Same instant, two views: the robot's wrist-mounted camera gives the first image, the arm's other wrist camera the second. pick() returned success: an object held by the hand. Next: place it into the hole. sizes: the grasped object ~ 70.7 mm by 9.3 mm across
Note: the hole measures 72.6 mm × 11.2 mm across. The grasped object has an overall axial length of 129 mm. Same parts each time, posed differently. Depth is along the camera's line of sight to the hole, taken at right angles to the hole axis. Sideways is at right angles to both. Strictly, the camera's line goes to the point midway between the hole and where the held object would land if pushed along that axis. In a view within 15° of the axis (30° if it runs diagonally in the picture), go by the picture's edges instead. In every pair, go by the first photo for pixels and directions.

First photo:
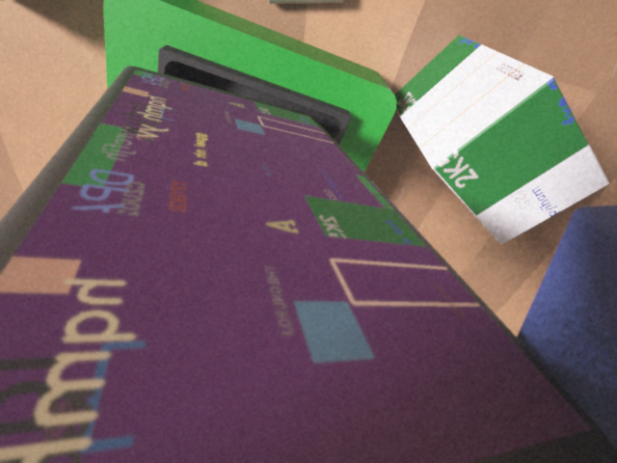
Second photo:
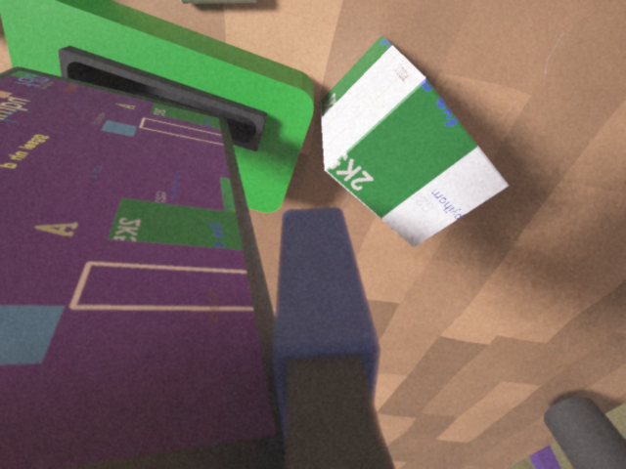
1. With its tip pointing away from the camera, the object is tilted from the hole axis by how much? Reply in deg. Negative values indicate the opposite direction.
10

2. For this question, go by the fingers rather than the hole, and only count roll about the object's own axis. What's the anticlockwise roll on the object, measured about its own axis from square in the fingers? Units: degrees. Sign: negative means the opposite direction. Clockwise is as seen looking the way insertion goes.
-20

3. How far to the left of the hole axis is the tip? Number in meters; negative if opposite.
0.0093

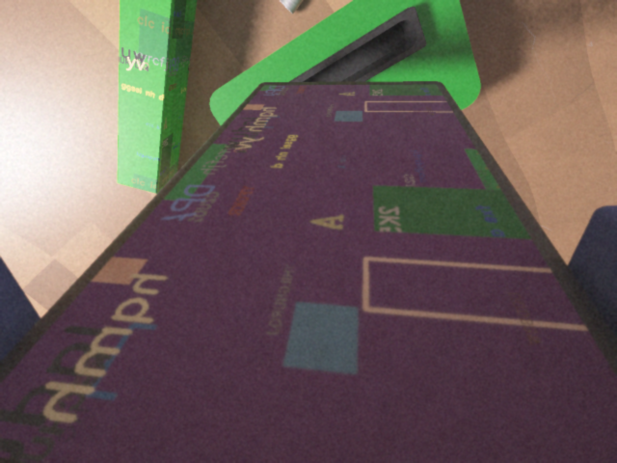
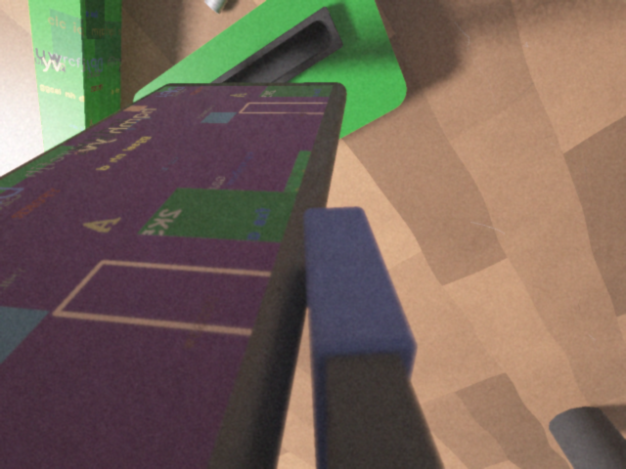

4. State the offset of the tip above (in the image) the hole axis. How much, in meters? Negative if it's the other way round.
-0.0037

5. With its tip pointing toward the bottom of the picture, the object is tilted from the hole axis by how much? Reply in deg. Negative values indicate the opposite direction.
-8

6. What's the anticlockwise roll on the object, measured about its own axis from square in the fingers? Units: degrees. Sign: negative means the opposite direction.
1

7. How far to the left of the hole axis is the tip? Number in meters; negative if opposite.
-0.0021

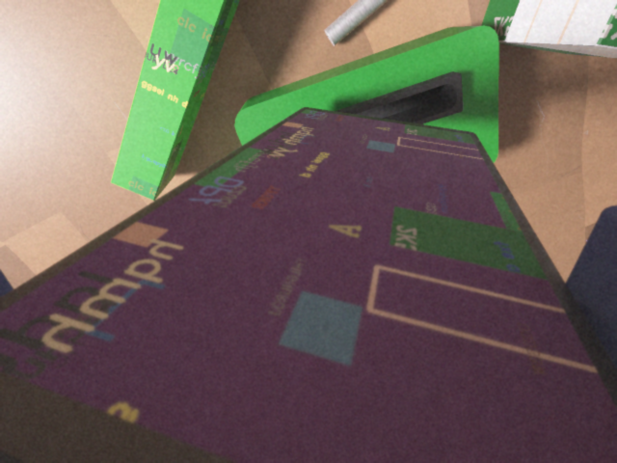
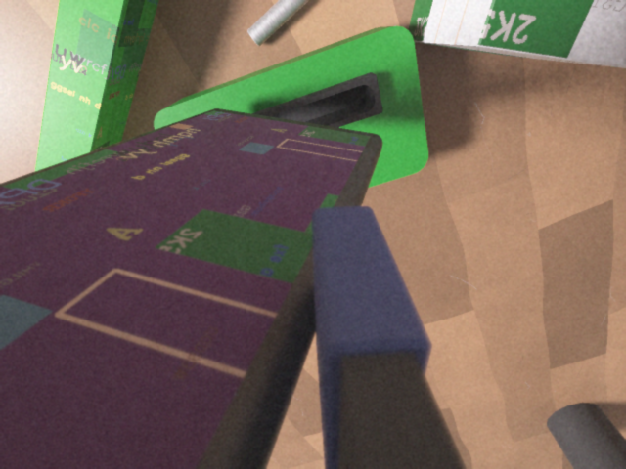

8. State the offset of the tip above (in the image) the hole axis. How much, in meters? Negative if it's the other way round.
0.0003

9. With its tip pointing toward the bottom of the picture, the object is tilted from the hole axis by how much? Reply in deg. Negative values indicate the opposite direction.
0

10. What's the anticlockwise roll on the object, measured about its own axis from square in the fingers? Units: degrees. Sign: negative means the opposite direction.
-7

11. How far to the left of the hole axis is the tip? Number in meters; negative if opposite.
0.0001

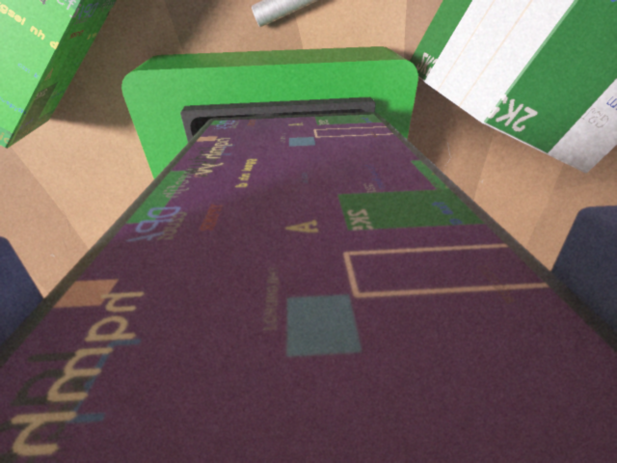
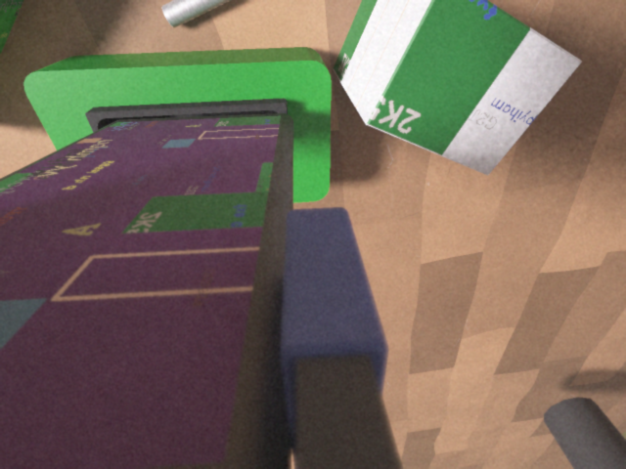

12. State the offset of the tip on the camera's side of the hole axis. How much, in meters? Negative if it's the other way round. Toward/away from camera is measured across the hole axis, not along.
0.0002

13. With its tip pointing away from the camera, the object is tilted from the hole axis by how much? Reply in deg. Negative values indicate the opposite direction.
7

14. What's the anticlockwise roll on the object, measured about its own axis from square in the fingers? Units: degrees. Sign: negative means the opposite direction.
0

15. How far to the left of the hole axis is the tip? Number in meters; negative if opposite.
-0.0056

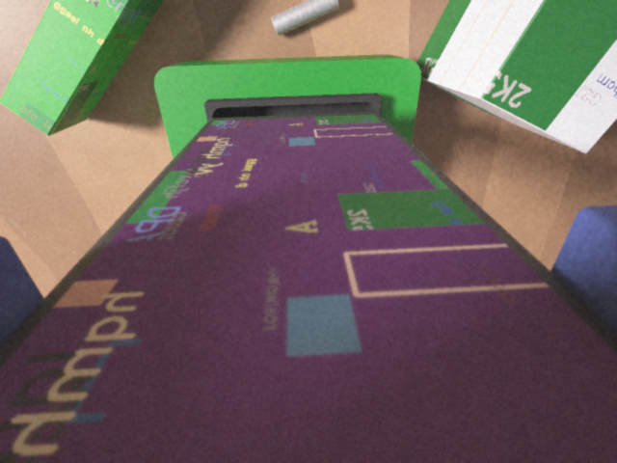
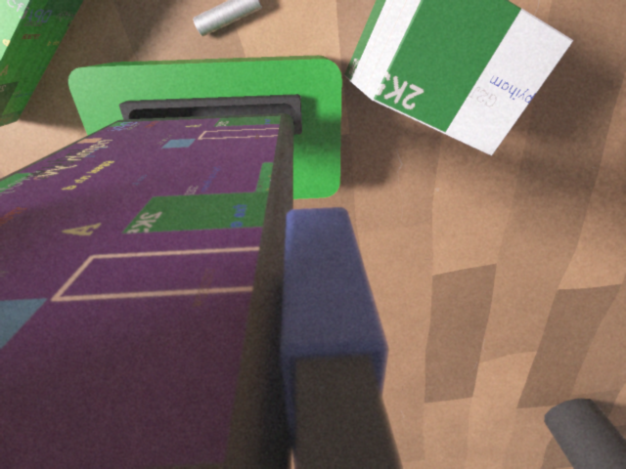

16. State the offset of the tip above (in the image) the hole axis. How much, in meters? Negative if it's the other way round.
0.0000

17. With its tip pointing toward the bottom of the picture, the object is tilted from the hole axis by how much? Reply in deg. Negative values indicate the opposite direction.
0

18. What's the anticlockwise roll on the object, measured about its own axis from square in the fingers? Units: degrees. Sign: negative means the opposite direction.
0

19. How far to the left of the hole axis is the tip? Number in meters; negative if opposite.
0.0000

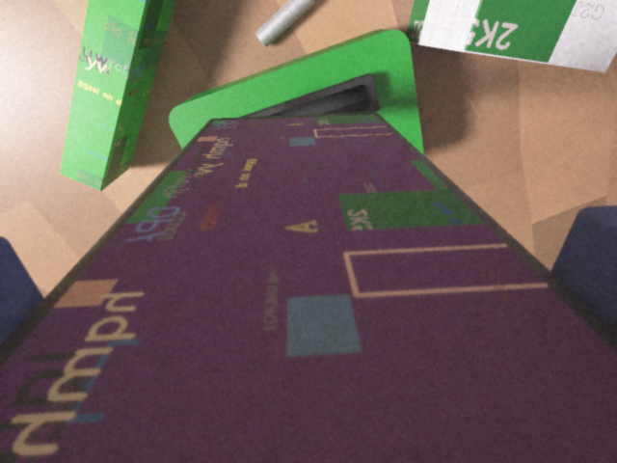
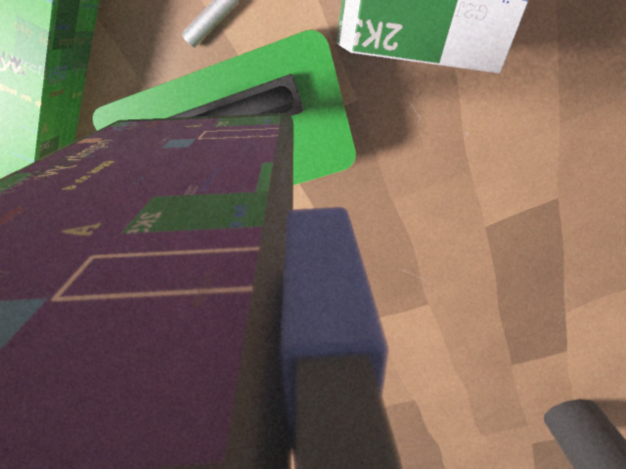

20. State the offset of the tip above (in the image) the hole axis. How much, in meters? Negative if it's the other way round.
0.0027

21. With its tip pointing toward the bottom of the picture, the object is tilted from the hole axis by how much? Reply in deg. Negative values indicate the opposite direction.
1

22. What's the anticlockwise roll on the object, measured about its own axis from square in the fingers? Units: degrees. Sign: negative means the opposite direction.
0

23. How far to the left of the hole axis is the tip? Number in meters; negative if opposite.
-0.0003
